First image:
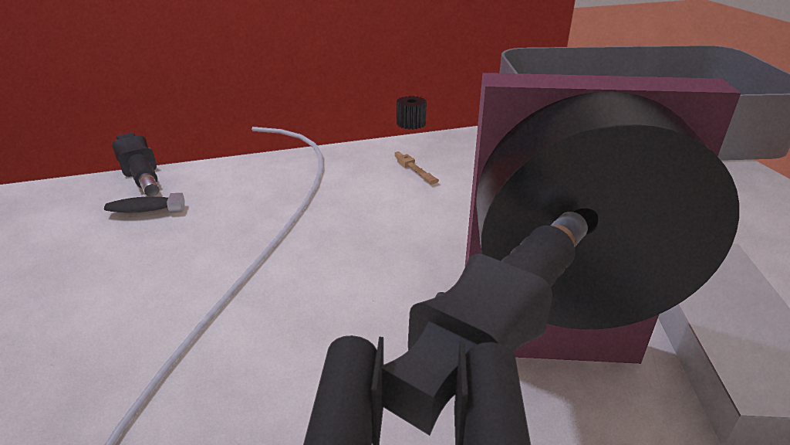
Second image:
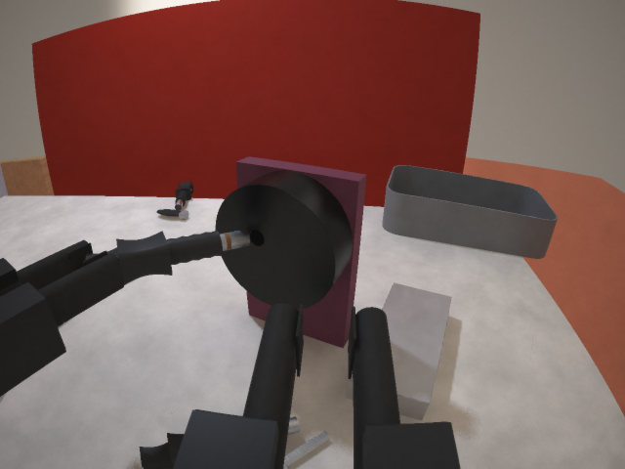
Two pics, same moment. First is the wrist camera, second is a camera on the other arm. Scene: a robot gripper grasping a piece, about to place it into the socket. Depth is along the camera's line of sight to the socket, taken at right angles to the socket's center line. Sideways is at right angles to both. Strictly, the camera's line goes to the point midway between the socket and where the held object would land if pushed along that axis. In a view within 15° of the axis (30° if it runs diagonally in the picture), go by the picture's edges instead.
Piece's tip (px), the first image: (572, 225)
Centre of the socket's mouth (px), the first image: (582, 222)
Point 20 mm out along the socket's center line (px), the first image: (595, 254)
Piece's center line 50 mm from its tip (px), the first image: (511, 289)
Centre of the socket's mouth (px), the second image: (256, 238)
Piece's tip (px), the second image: (247, 237)
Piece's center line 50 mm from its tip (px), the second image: (172, 251)
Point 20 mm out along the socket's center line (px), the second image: (239, 251)
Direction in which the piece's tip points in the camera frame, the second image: [0.85, -0.17, 0.51]
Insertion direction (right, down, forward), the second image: [0.43, -0.42, 0.80]
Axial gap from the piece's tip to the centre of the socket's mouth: 4.3 mm
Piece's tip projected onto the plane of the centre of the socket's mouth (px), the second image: (250, 235)
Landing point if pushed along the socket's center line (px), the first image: (570, 219)
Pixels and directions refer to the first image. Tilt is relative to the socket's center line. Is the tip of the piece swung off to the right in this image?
Yes.
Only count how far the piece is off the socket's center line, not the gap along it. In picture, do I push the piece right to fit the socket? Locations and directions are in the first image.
Yes
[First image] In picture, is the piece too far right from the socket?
No
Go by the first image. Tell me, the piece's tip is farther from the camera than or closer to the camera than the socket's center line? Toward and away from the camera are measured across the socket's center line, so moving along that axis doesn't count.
Closer
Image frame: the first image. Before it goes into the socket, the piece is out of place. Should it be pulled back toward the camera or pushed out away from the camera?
Pushed out
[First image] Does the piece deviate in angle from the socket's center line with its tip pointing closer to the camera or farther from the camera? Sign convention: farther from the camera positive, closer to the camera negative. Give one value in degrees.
20
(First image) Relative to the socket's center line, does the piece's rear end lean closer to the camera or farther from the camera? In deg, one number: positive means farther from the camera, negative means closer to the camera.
-20
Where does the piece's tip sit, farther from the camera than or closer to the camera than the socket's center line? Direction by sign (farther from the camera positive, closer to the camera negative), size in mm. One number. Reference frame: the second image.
2.7
